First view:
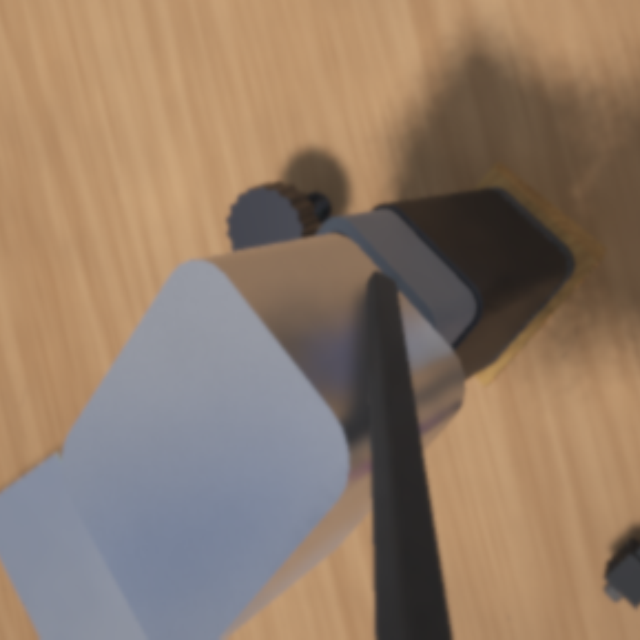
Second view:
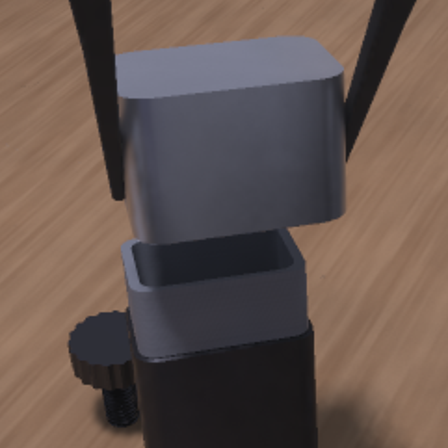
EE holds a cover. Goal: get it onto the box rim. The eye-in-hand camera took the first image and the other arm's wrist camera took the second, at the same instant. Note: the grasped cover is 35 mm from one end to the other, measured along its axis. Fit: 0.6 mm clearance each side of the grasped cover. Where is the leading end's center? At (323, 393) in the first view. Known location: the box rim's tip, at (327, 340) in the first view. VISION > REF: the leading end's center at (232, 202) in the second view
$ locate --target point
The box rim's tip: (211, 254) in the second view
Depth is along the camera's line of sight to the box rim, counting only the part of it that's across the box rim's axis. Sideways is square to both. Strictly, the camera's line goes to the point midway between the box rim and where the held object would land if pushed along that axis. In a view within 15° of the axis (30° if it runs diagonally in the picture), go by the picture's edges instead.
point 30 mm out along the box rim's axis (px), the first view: (232, 377)
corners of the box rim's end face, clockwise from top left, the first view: (335, 206), (444, 324), (320, 473), (231, 353)
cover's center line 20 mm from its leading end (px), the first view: (251, 429)
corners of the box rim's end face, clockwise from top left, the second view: (118, 240), (281, 218), (309, 268), (131, 294)
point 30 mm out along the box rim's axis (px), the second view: (201, 147)
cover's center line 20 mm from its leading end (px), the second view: (226, 125)
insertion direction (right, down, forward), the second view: [0.04, 0.85, 0.53]
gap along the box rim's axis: 18.9 mm
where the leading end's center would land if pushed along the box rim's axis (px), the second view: (237, 270)
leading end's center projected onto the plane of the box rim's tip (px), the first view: (377, 367)
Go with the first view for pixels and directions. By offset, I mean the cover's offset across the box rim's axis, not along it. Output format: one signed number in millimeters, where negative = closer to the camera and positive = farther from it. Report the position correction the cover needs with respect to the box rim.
9.2
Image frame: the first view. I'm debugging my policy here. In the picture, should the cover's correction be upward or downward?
Upward
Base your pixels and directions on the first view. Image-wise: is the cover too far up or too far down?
Too far down
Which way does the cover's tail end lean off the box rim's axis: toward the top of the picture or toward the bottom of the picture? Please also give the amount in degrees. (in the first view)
0°
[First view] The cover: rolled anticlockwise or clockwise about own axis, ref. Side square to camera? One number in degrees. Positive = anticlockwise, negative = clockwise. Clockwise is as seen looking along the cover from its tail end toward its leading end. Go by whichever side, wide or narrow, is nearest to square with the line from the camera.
+20
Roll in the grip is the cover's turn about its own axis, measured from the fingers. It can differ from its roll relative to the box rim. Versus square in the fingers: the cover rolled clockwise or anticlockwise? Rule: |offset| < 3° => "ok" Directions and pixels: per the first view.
ok
